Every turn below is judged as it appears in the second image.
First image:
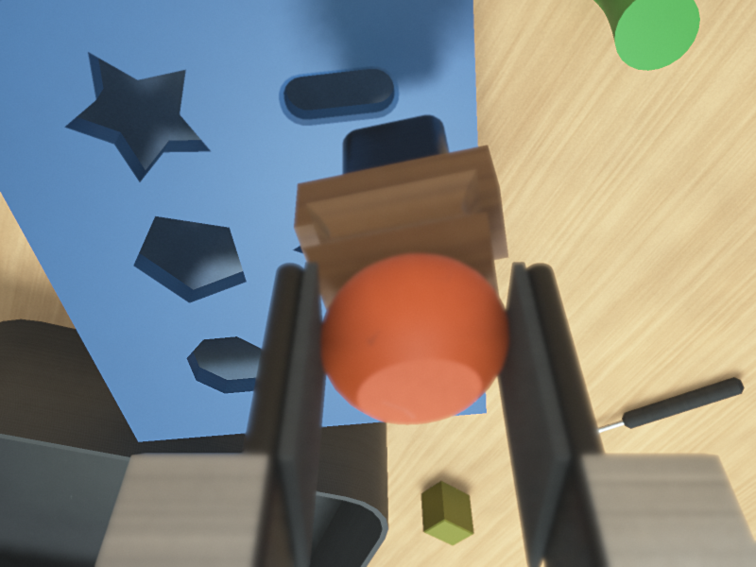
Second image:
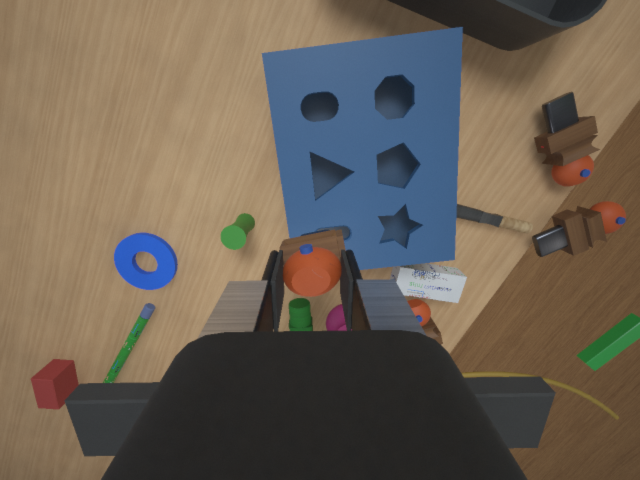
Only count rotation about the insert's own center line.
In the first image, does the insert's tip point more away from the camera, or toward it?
Away

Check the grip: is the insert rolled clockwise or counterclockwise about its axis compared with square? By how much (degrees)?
12 degrees counterclockwise
